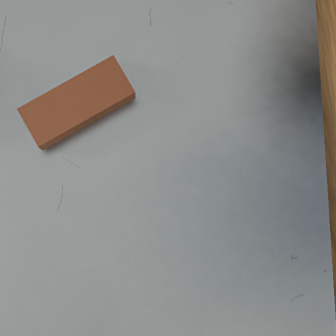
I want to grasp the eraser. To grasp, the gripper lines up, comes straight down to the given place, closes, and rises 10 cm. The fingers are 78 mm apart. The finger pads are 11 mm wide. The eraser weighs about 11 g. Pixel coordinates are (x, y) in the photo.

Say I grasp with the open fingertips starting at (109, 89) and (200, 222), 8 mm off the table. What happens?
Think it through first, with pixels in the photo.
Way in: a finger hits the eraser at (119, 79).
Answer: A finger hits the eraser on the way in.
